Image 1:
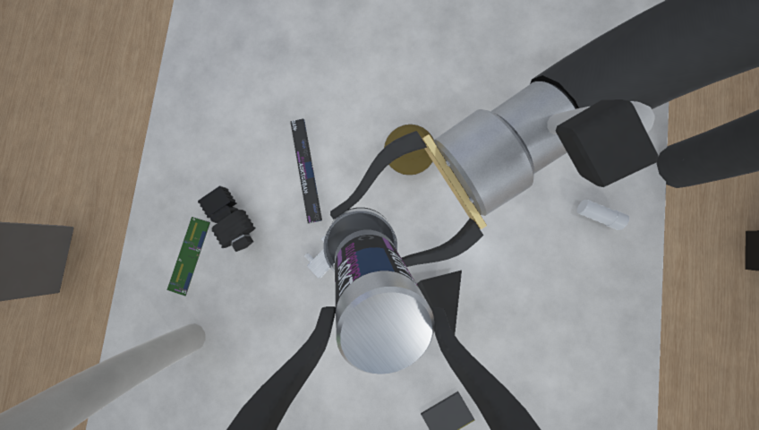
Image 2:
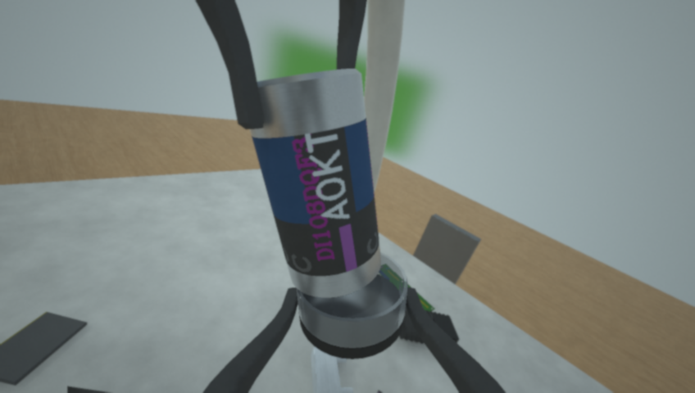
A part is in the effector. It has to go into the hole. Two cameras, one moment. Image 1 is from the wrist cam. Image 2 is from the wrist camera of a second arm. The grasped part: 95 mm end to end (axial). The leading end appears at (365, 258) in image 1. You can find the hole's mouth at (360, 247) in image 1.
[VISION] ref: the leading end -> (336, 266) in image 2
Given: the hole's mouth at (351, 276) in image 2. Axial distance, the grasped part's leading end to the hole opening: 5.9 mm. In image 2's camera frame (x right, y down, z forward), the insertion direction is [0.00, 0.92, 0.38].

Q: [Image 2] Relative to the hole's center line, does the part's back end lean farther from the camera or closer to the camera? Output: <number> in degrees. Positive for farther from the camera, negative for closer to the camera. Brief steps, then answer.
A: Leading end at (336, 266)
50 mm back along its center line: (320, 180)
If it were straight, that would be at (334, 179)
The difference has a component of 0.2 px closer to the camera
At about 0.69 px/mm, that's 0.2 / 0.69 = 0.3 mm
Its back end leans asin(0.3 / 50) = 0° that way
Answer: 0
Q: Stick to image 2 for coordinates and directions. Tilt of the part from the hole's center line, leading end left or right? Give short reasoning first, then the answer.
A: Leading end at (336, 266)
50 mm back along its center line: (320, 180)
If it were straight, that would be at (334, 179)
The difference has a component of 14.5 px left
At about 2.12 px/mm, that's 14.5 / 2.12 = 6.8 mm
Its back end leans asin(6.8 / 50) = 8° that way, so its leading end points right
Answer: Right
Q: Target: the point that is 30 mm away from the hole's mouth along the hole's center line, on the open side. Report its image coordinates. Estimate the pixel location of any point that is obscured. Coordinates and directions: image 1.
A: (361, 258)
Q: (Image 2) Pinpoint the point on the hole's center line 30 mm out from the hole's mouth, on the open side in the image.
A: (352, 228)
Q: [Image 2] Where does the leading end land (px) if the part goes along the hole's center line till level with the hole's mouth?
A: (336, 275)
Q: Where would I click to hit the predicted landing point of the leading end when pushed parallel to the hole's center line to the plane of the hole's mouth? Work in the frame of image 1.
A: (365, 256)
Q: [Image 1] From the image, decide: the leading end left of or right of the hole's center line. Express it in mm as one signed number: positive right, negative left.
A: 3.5
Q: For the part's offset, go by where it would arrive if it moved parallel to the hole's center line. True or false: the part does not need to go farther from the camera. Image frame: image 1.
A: True
